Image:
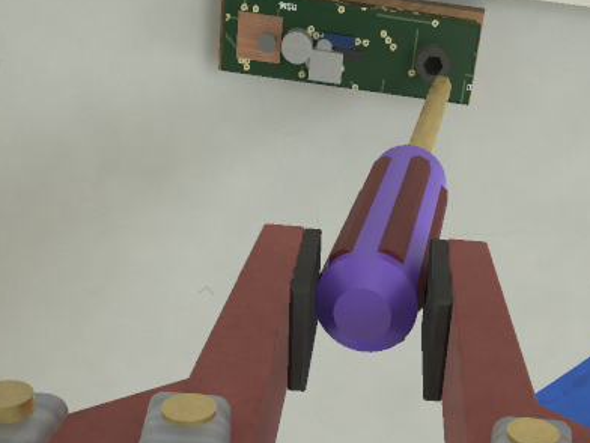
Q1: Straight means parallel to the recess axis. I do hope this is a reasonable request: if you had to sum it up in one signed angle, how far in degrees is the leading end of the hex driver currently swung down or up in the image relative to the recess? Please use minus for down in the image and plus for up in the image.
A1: +2°

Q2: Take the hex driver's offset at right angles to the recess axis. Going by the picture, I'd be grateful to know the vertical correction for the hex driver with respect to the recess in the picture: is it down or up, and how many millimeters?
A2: Up, 2.8 mm

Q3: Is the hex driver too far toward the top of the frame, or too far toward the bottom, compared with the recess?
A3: Too far toward the bottom

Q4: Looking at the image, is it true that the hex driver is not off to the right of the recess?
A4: No

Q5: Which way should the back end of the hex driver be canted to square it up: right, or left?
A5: It should be canted right.
